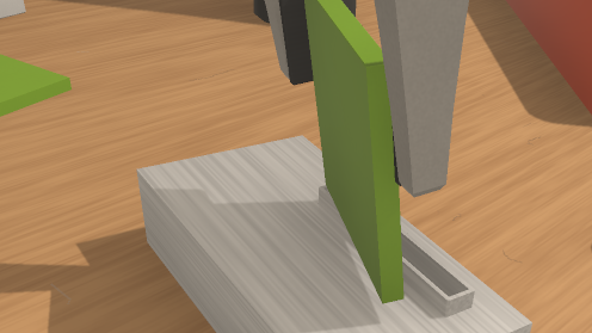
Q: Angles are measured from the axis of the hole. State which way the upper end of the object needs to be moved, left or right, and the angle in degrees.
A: Right, 7 degrees
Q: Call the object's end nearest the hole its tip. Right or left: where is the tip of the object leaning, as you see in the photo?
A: right
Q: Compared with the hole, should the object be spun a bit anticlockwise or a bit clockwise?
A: anticlockwise
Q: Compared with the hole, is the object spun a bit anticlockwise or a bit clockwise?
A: clockwise
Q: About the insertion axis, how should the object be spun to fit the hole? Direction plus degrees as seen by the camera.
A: CCW 18°
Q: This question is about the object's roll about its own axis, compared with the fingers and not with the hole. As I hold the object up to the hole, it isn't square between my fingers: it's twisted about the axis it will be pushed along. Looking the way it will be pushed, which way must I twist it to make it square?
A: Counterclockwise
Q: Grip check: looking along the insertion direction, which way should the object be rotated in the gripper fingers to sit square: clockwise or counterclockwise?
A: Counterclockwise
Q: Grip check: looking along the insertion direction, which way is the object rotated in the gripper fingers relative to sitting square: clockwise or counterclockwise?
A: Clockwise
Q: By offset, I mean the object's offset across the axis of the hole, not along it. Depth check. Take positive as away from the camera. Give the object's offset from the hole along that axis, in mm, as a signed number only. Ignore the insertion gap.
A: -3.4
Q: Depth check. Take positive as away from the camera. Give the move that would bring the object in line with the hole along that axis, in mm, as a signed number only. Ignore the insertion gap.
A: +3.4
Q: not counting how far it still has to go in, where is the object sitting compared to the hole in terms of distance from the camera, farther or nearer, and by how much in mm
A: nearer, 3.4 mm
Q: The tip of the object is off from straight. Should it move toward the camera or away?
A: toward
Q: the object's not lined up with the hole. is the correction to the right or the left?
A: to the right
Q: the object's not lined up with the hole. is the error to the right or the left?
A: to the left
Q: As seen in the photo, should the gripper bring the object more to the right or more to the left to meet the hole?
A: It should bring it more to the right.
